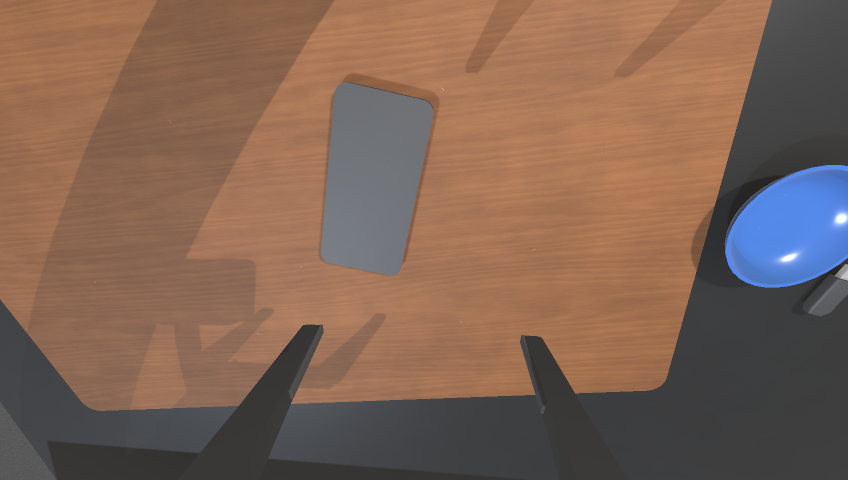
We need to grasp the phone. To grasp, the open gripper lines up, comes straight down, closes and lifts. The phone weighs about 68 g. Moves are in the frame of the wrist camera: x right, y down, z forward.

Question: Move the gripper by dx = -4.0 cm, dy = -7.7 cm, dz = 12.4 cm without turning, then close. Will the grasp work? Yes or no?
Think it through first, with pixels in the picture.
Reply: Open fingertips: [319, 188] and [423, 192]
Their height above the table: 0.5 cm
Way in: clear.
The fingers overlap it by 0.3 cm from their tips.
Width at the pads: 7.0 cm
Once gripped, the pads press on it about 10° from head-on.
Weight: about 68 g
Center of mass: [372, 189], 0.1 cm horizontally from the middle of where it's gripped
The pads can hold that.
Answer: Yes

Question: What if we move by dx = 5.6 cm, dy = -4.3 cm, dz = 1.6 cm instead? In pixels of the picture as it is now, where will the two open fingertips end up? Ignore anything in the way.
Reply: [454, 226] and [633, 234]

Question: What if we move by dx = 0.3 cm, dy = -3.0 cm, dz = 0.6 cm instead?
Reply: [334, 255] and [523, 263]

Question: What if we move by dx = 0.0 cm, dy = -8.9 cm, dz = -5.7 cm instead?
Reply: [255, 33] and [587, 41]

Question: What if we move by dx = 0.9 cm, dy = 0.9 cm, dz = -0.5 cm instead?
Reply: [343, 353] and [547, 364]
